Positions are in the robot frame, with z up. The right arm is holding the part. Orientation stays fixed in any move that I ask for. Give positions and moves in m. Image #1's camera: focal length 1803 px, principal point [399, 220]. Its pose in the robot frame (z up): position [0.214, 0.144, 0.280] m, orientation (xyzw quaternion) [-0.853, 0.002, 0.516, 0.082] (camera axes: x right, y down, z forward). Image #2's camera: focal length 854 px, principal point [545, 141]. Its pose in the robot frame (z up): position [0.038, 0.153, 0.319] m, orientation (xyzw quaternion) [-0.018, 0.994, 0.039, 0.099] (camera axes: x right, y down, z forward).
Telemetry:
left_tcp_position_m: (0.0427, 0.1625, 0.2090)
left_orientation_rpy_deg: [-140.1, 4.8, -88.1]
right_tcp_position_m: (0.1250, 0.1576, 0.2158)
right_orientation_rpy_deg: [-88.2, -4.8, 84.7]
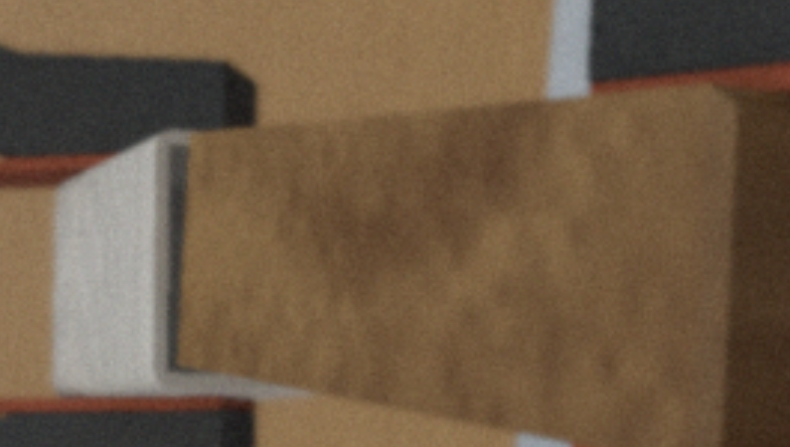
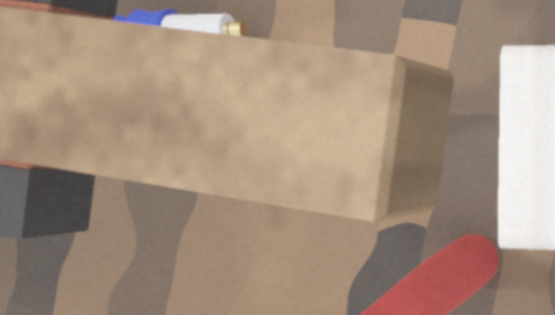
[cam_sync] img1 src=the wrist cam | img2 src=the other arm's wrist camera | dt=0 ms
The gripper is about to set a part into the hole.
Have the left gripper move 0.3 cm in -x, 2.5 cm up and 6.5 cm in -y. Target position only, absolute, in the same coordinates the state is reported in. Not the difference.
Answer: (0.0397, 0.0975, 0.2340)
